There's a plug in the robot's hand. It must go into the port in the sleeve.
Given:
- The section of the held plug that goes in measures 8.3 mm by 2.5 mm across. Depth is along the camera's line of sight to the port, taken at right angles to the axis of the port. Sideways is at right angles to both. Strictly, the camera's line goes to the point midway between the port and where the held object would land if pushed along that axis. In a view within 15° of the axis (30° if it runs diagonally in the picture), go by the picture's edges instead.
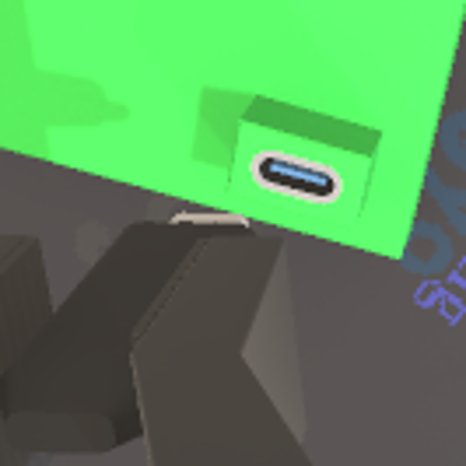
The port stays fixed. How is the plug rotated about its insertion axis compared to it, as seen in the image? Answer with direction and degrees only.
counterclockwise 17 degrees
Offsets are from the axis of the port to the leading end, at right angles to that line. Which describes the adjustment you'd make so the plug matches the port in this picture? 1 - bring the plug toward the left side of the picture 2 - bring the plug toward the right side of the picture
2
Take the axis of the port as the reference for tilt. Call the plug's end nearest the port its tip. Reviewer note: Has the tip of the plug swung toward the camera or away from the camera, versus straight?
The tip has swung 2° away from the camera.
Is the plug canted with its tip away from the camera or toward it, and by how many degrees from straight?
Tip away from the camera, 2°
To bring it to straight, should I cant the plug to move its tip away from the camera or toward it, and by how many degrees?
Tip toward the camera, 2°
